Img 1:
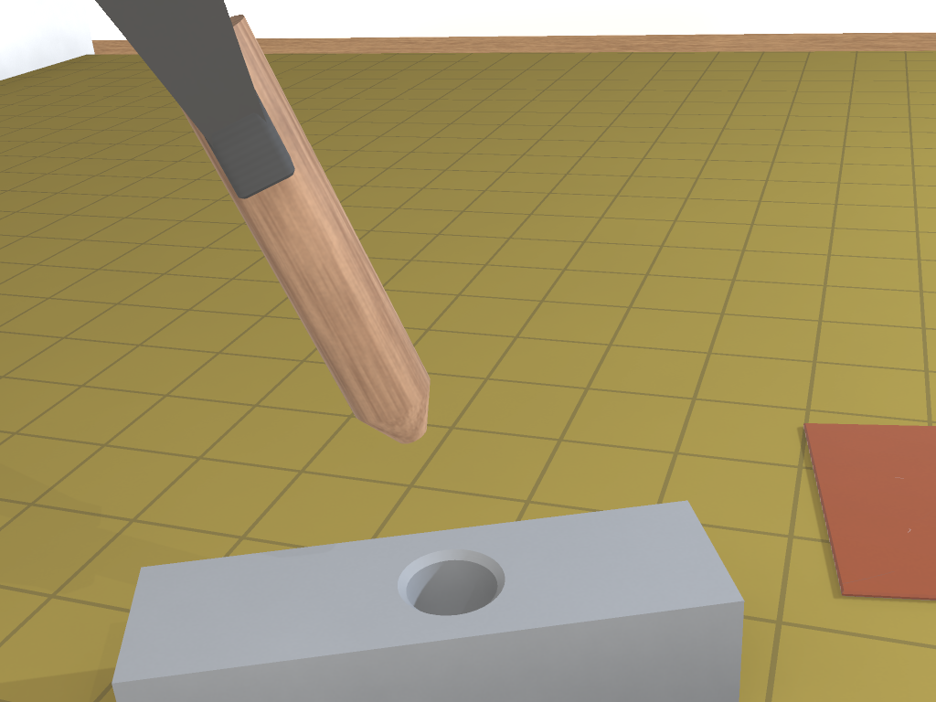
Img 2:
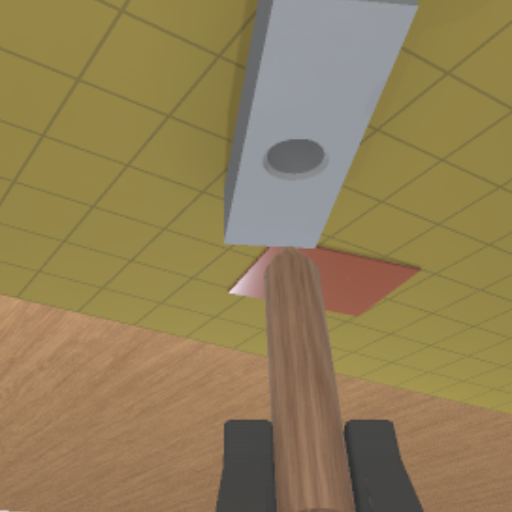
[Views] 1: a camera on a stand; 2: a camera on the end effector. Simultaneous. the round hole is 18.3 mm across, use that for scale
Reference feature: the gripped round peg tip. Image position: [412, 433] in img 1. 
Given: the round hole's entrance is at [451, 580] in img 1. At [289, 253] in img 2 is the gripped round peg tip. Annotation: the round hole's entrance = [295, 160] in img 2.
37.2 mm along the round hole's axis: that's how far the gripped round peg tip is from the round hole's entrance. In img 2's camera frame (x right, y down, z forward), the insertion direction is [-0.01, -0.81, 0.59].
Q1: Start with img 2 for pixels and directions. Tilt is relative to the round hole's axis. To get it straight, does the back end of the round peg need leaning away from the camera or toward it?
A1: Away from the camera
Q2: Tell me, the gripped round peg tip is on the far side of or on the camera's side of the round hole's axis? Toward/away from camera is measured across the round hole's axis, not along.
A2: camera's side
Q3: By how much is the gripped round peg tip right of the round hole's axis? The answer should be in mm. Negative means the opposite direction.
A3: -3.9
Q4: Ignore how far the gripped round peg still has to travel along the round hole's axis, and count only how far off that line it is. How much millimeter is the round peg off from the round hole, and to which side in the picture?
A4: 3.9 mm to the left
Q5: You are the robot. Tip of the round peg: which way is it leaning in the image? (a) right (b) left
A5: b
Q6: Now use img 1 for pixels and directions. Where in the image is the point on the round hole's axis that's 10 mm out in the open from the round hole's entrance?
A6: [447, 539]
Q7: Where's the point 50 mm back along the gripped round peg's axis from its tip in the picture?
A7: [283, 194]
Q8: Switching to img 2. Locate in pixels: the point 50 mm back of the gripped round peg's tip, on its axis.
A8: [304, 405]
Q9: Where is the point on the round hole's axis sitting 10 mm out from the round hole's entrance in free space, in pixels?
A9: [298, 186]
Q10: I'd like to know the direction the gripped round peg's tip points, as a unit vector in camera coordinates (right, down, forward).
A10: [0.00, -0.56, 0.83]
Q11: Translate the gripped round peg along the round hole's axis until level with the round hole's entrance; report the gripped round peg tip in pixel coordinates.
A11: [282, 149]
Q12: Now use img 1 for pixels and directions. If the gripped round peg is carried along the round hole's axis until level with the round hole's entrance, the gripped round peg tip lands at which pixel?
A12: [428, 600]
